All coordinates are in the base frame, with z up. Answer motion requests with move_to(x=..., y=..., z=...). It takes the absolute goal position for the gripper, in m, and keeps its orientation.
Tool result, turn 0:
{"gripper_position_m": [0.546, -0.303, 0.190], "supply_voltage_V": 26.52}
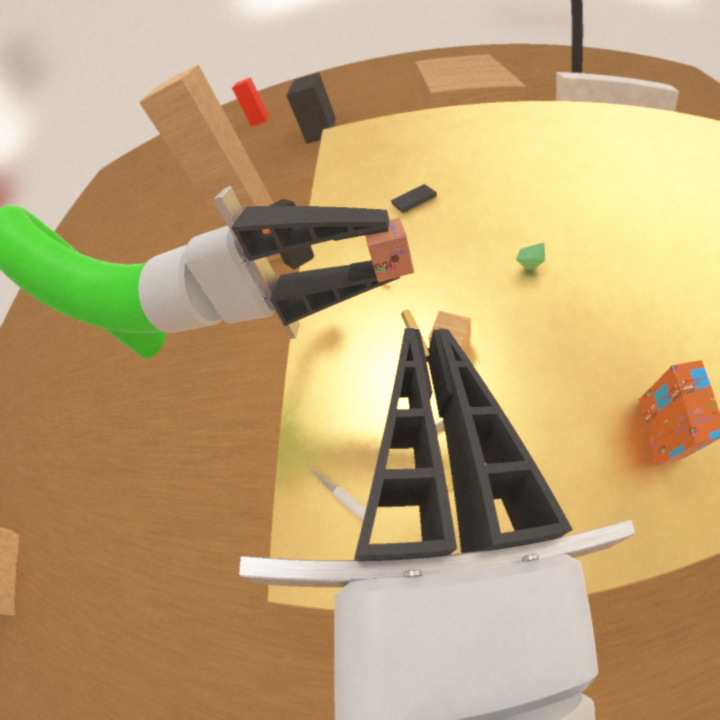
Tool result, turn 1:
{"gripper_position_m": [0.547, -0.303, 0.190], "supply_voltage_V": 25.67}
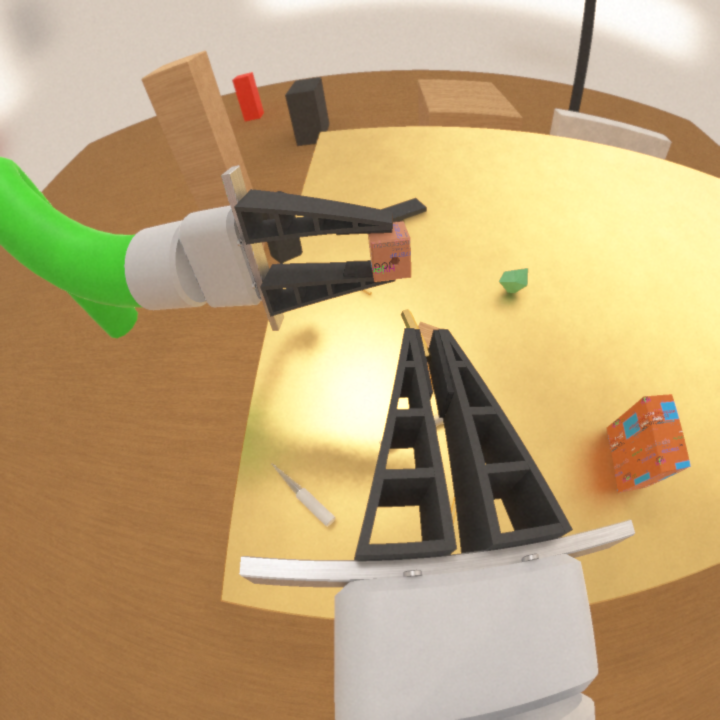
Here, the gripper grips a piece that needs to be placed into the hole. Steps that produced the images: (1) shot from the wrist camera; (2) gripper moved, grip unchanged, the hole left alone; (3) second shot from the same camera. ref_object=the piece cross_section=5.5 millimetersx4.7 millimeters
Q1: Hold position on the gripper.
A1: move_to(x=0.547, y=-0.303, z=0.190)
